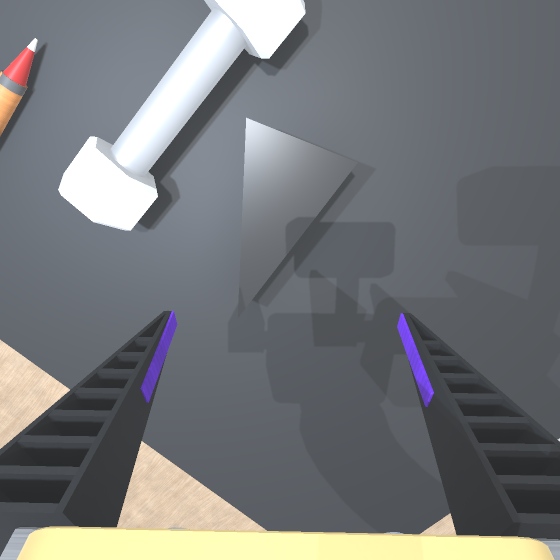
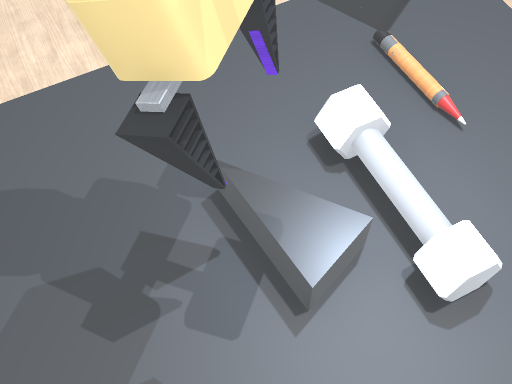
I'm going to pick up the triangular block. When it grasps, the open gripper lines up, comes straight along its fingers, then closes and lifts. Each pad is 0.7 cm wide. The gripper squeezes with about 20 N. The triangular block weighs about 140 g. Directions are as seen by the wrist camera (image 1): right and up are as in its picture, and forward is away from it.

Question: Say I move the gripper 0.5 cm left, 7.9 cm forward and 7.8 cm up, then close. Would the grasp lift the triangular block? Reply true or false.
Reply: false

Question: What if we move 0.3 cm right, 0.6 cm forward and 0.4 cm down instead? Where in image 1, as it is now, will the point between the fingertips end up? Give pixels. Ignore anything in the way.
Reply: (295, 327)

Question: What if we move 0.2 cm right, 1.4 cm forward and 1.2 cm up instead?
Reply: (290, 284)

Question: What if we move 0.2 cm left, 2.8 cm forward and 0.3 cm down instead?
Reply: (280, 319)

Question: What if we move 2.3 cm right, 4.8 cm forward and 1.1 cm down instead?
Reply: (330, 330)

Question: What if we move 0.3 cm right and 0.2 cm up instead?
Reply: (296, 313)

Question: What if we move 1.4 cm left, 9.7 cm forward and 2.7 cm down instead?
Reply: (261, 343)

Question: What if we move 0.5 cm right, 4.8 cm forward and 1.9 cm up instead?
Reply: (294, 269)

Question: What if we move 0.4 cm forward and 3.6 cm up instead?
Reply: (286, 220)
